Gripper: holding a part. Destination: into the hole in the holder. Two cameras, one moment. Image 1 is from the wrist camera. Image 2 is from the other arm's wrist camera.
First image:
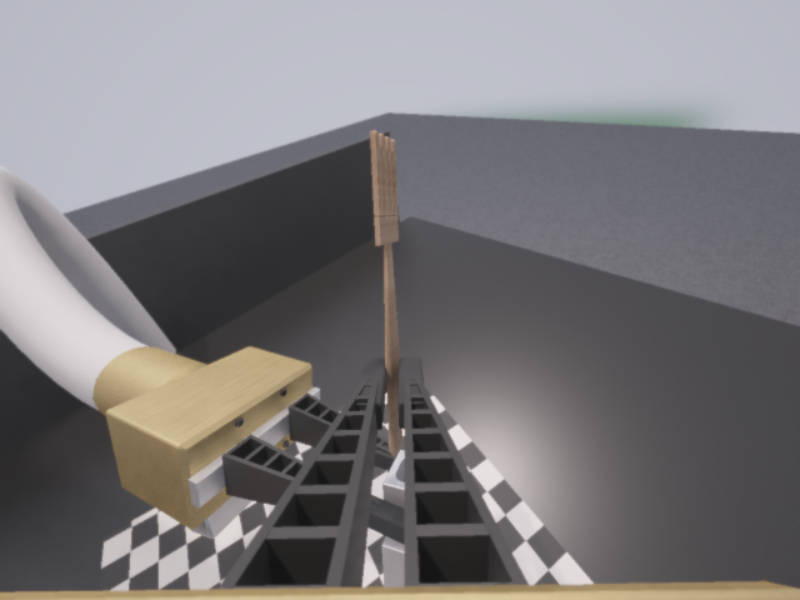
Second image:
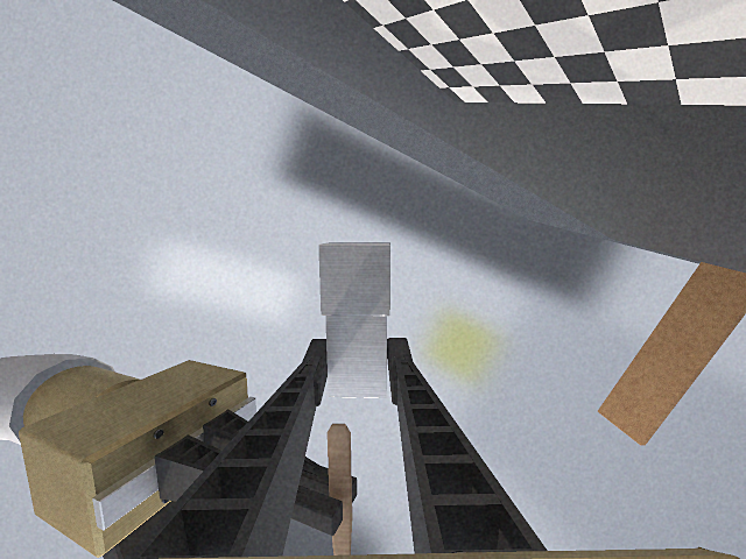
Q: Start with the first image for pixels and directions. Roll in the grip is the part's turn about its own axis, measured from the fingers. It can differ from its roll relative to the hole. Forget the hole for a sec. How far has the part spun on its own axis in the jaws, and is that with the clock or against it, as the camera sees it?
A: 20.0 degrees with the clock
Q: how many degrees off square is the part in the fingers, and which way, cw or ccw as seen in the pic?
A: 20.0° cw
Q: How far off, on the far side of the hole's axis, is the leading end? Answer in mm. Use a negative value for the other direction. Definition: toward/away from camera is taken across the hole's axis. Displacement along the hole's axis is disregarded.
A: -8.0
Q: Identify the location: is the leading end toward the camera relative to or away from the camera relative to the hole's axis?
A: toward
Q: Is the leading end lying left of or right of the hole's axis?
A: left
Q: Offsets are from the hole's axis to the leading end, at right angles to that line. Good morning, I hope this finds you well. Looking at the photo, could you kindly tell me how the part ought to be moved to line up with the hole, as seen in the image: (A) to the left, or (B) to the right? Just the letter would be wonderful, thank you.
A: B
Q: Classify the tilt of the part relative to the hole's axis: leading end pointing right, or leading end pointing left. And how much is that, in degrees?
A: 0.0 degrees
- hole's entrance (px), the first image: (408, 469)
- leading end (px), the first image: (396, 451)
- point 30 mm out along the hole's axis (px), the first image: (406, 415)
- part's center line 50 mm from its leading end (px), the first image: (392, 350)
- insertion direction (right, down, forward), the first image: [0.03, 0.97, 0.25]
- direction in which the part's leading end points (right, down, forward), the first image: [0.03, 0.97, 0.25]
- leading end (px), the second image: (338, 424)
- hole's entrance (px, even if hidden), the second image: (359, 388)
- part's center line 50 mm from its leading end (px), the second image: (341, 521)
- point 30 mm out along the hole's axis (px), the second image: (360, 449)
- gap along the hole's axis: 16.6 mm
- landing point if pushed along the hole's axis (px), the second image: (337, 390)
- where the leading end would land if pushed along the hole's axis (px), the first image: (397, 481)
